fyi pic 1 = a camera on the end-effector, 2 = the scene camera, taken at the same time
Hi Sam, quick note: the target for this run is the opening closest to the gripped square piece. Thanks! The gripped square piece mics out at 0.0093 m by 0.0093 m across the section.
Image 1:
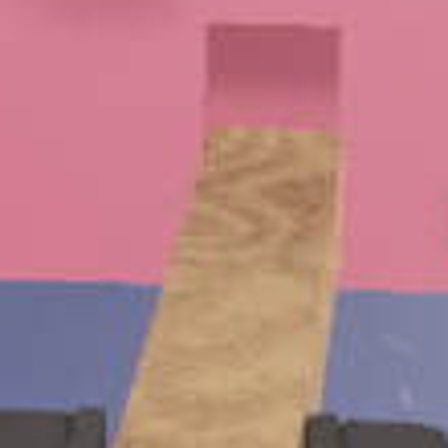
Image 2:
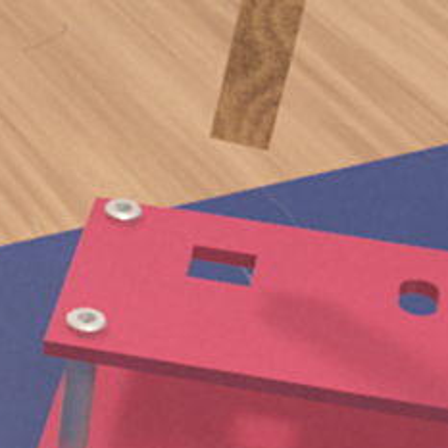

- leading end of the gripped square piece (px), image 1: [276, 192]
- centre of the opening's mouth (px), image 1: [272, 89]
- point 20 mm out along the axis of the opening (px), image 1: [275, 163]
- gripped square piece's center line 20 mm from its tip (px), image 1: [256, 286]
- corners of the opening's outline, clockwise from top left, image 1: [206, 22], [342, 26], [337, 156], [203, 152]
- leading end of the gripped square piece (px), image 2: [242, 131]
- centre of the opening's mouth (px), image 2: [221, 265]
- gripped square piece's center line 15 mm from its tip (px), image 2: [263, 44]
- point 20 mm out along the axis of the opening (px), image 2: [238, 157]
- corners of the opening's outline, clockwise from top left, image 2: [193, 244], [257, 255], [250, 287], [185, 276]
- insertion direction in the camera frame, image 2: [-0.04, 0.81, 0.59]
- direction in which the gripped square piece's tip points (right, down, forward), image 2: [-0.12, 0.79, 0.60]
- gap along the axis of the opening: 24.2 mm
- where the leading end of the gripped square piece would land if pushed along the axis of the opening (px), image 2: [222, 263]
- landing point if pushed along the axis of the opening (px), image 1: [272, 99]
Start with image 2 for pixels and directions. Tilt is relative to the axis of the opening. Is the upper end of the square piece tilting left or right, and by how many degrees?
Right, 4 degrees
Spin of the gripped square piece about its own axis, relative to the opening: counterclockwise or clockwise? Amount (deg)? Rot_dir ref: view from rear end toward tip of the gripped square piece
0°
